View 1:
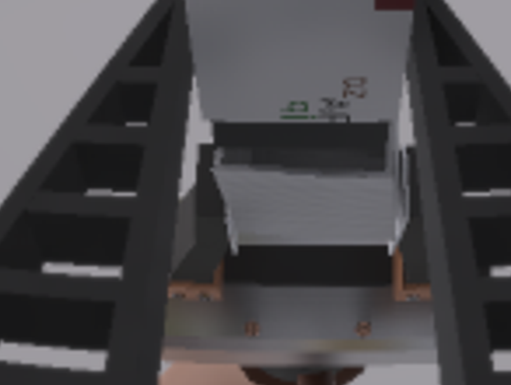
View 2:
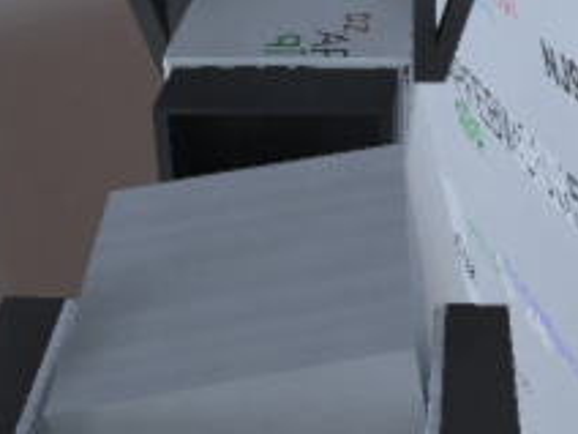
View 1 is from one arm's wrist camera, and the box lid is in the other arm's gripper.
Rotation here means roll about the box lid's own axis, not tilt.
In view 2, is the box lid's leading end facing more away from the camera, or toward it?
away
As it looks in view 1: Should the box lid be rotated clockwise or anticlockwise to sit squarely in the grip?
anticlockwise
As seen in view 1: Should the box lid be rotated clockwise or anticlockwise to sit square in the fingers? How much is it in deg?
anticlockwise, 7°
